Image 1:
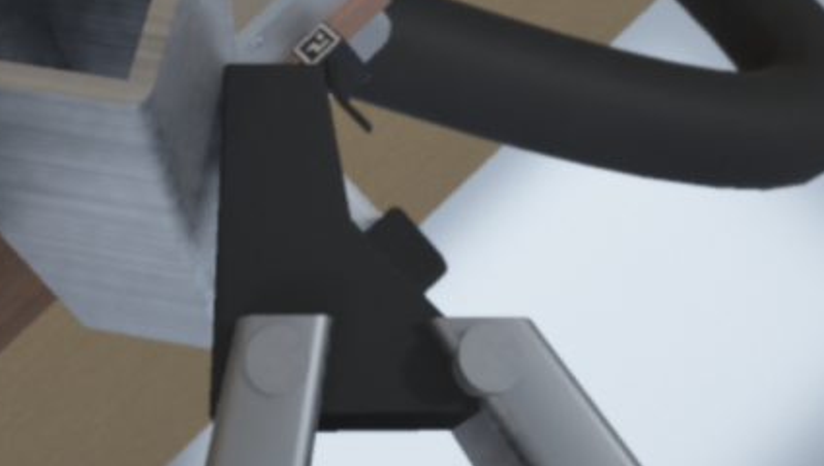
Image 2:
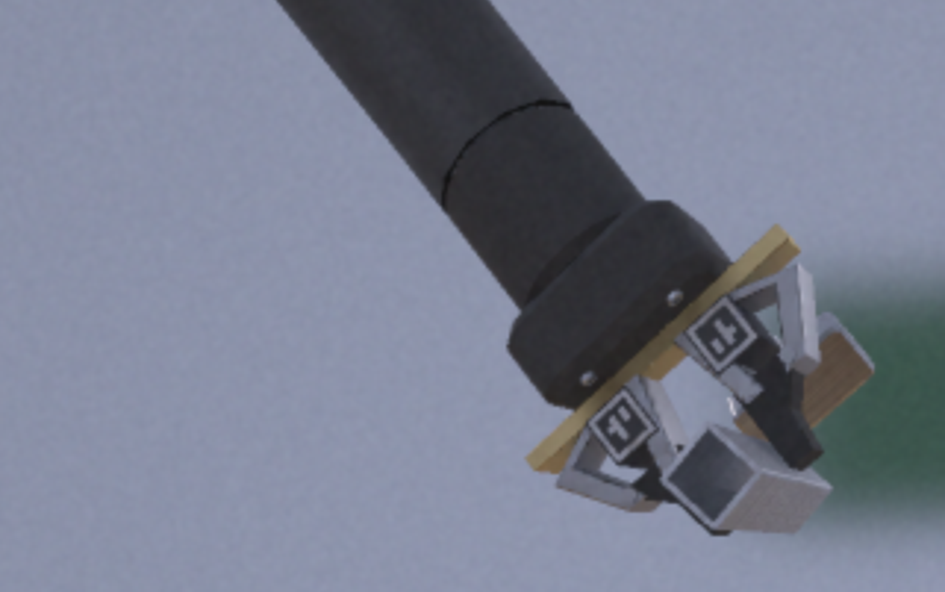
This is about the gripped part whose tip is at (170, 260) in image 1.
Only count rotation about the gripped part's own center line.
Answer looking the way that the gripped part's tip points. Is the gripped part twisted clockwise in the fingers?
yes
